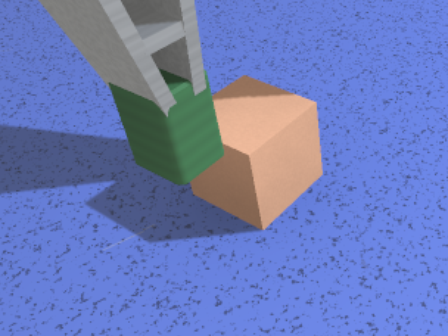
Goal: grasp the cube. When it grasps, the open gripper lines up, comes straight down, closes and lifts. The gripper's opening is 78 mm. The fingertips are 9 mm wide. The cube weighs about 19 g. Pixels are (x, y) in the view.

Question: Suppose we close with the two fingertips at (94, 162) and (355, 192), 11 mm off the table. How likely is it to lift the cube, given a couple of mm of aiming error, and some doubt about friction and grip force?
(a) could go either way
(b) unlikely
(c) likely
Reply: a
